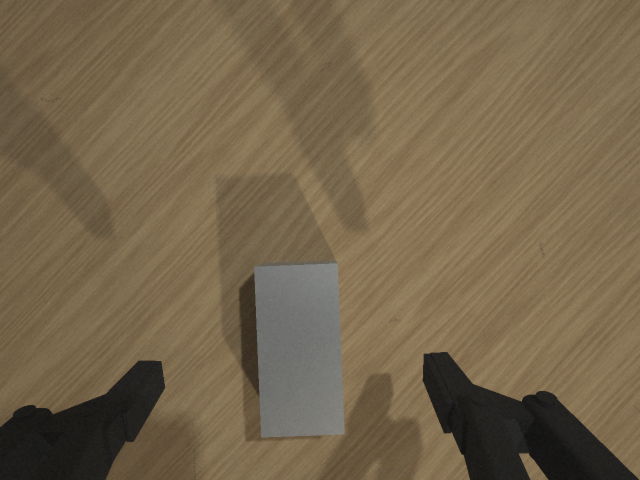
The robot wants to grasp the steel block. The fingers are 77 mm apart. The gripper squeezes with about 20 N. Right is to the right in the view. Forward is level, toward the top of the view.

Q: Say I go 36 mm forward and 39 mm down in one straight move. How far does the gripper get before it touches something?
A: About 39 mm
